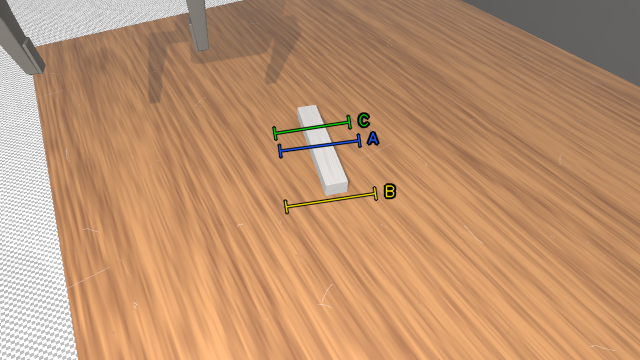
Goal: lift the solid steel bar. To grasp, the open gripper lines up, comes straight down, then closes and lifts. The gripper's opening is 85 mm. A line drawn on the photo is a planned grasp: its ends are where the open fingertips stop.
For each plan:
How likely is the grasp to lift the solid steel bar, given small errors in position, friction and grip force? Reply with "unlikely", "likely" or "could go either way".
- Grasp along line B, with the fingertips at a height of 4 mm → unlikely
